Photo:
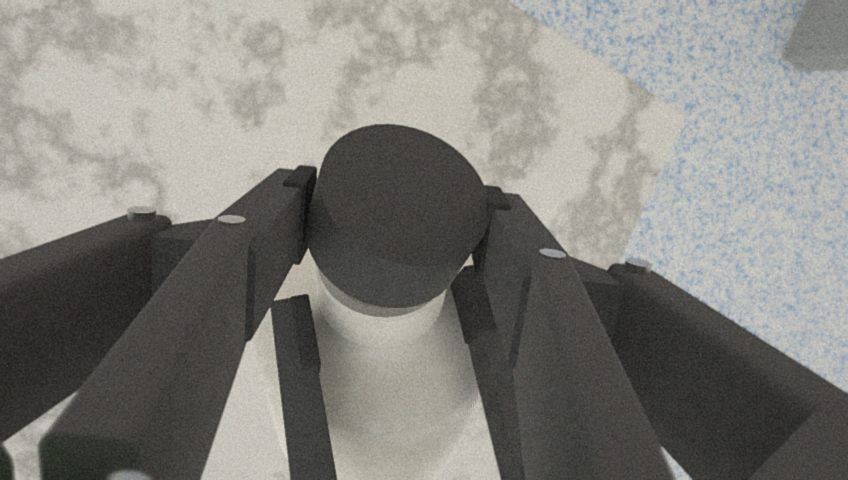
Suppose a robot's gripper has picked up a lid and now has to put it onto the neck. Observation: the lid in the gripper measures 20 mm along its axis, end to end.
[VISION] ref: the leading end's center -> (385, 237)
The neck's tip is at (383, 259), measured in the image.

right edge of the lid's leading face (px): (460, 253)
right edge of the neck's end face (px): (448, 264)

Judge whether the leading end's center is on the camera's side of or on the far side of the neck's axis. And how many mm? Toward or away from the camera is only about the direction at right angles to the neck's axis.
3.1 mm to the camera's side

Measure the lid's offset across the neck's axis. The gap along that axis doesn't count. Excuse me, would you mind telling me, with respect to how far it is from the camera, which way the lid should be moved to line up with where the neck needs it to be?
Farther from the camera
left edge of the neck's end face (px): (318, 253)
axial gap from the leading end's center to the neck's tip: 15.3 mm
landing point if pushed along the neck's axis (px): (382, 268)
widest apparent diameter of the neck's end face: 131 px
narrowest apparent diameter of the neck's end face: 109 px
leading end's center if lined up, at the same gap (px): (386, 227)
